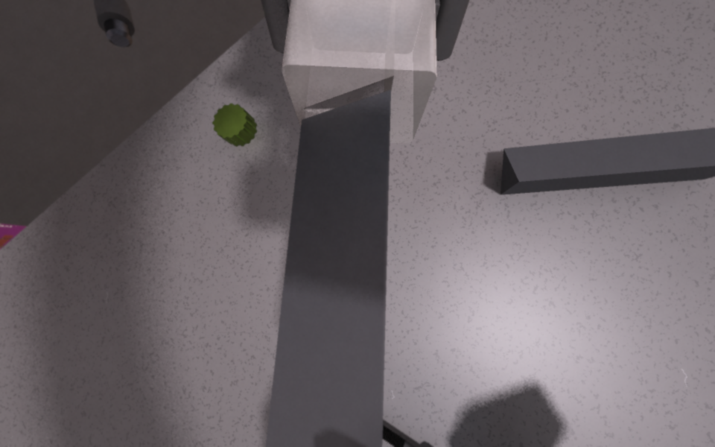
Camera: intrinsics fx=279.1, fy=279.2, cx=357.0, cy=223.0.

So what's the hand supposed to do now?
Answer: It's lined up and straight, so guide it straight in.
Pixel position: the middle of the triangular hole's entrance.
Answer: (358, 111)
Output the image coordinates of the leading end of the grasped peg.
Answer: (357, 122)
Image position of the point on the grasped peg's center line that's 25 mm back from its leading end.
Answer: (352, 210)
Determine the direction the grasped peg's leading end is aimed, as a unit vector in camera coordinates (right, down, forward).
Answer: [0.05, -0.97, 0.24]
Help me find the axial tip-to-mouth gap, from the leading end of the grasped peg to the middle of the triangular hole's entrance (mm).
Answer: 3.1
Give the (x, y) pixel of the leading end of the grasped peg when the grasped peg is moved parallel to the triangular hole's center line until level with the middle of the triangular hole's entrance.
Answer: (357, 112)
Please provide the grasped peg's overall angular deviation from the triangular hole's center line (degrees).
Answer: 0
